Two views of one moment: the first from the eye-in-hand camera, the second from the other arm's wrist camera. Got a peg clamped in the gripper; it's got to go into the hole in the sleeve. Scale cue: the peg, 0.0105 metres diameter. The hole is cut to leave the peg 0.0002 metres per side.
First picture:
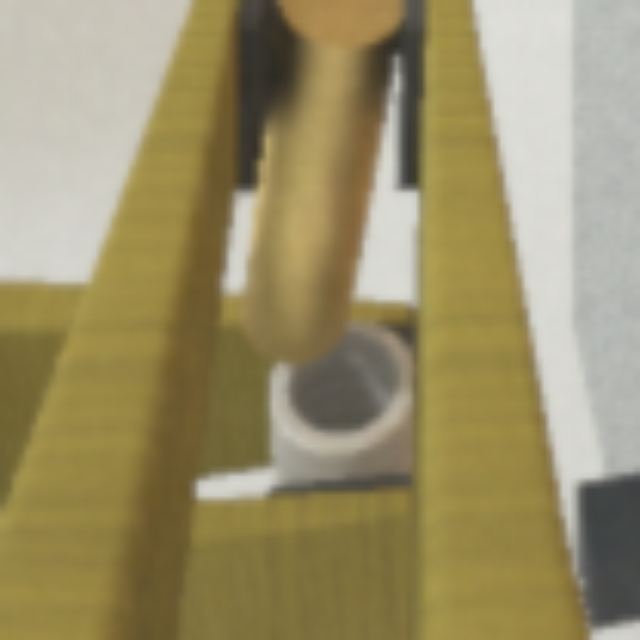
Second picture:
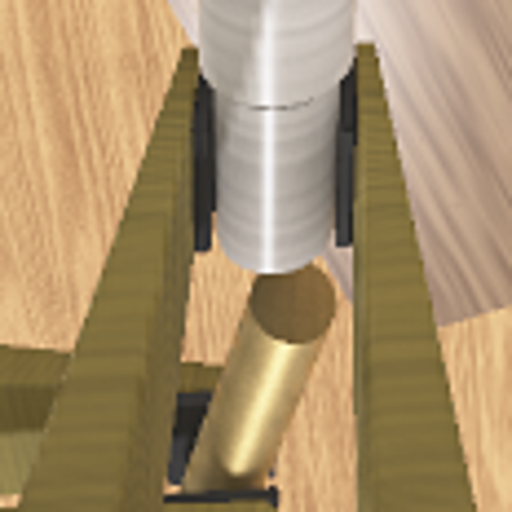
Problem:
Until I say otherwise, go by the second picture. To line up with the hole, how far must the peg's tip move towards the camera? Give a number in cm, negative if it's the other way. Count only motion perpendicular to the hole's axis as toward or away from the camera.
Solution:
-0.46
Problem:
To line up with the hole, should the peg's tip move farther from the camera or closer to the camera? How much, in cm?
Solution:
0.46 cm farther
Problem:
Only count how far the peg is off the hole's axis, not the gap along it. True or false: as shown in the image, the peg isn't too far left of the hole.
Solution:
True
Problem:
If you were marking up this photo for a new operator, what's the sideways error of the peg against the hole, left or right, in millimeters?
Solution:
Right, 2.2 mm
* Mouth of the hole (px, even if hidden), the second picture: x=276, y=224
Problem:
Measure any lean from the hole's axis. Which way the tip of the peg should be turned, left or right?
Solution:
It should be turned to the left.
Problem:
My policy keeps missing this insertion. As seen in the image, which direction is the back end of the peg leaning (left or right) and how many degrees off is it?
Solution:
Left, 13 degrees
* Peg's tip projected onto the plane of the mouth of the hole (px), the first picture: x=298, y=363
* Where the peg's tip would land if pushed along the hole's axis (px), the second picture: x=294, y=256
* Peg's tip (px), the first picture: x=296, y=309
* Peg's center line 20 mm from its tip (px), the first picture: x=315, y=188
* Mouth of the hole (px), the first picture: x=344, y=381
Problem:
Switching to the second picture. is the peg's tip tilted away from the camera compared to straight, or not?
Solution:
no
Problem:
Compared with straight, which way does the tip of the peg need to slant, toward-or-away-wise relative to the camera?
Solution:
Away from the camera
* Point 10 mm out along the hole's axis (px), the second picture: x=275, y=284
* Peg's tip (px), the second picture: x=293, y=300
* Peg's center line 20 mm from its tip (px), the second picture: x=257, y=395
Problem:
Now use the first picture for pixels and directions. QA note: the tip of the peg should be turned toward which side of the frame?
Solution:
Right
